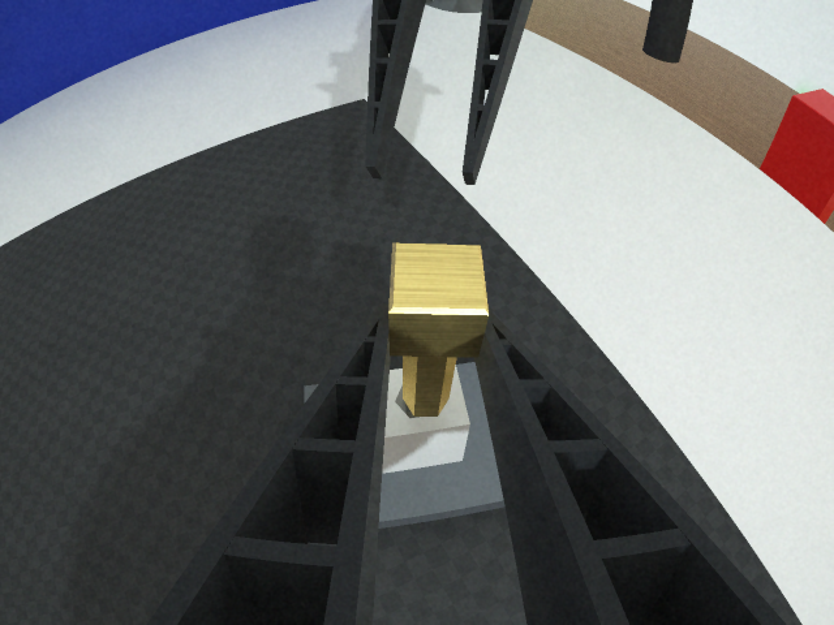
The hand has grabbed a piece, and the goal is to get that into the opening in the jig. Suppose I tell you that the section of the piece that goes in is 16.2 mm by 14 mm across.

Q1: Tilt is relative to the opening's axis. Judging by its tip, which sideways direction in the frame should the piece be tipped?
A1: Right
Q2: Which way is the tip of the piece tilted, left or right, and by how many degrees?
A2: Left, 3 degrees
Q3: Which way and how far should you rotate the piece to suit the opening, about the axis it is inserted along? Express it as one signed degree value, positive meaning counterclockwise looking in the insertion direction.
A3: +10°
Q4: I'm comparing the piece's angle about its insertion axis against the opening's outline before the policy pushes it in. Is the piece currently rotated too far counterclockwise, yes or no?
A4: No.
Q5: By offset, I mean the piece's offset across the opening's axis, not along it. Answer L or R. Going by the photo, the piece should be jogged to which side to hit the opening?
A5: L
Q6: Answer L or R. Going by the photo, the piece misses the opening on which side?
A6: R
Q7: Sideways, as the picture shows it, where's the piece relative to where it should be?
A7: Too far right
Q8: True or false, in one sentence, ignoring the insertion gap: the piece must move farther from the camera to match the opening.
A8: True, it must move farther from the camera.
